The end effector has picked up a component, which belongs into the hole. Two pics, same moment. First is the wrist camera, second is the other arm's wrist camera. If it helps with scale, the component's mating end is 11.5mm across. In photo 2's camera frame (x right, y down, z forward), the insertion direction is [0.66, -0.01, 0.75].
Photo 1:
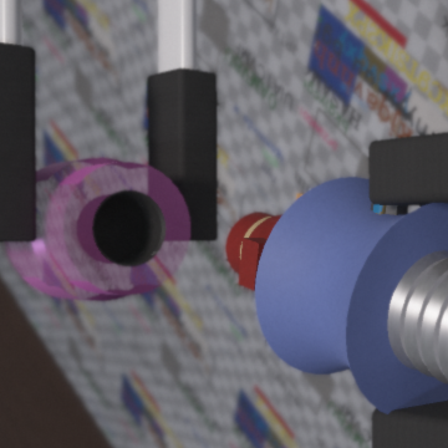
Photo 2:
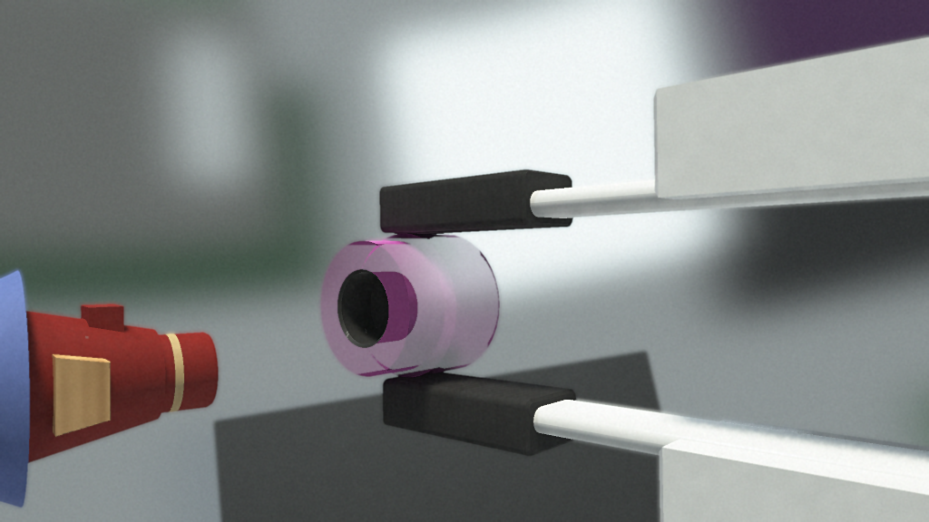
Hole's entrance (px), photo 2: (362, 308)
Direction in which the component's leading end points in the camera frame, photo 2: [0.80, 0.00, 0.59]
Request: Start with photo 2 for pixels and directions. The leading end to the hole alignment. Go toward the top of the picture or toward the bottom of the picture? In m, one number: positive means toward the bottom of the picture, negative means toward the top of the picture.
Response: -0.0072
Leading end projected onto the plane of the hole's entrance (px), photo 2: (351, 349)
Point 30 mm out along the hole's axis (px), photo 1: (219, 224)
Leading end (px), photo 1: (253, 244)
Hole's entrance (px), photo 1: (130, 228)
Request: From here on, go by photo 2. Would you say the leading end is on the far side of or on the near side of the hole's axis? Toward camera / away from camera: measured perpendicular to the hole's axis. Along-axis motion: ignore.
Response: Far side
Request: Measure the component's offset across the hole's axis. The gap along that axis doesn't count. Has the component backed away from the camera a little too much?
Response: Yes
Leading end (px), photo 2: (207, 369)
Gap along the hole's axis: 0.0282 m
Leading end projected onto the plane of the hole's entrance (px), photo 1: (168, 245)
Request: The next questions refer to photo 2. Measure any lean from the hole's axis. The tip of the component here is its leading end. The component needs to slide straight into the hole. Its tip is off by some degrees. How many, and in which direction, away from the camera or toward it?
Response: 12.0 degrees, toward the camera.
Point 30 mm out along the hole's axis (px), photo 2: (206, 321)
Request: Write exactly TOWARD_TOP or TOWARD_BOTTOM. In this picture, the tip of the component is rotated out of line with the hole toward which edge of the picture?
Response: TOWARD_BOTTOM
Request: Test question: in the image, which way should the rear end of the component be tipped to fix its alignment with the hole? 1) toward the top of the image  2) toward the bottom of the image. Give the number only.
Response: 2
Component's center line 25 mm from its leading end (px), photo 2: (14, 387)
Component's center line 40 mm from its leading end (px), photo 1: (409, 301)
